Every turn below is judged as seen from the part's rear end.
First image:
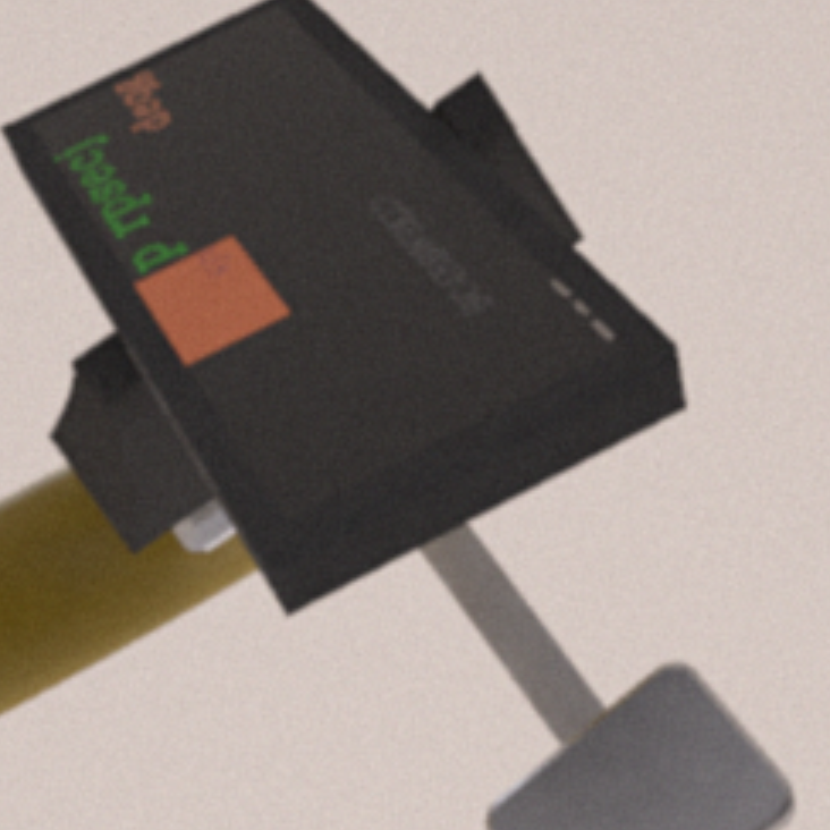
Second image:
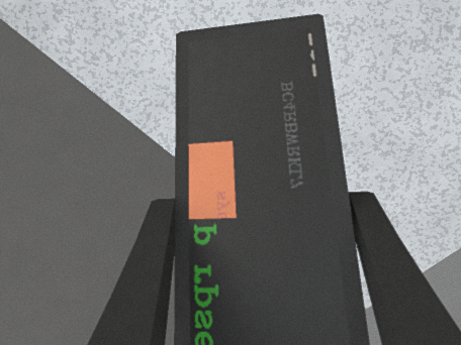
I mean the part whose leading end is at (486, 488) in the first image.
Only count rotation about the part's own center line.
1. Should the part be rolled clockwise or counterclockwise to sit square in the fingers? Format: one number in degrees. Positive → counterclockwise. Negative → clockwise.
-10
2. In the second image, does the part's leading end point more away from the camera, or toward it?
away
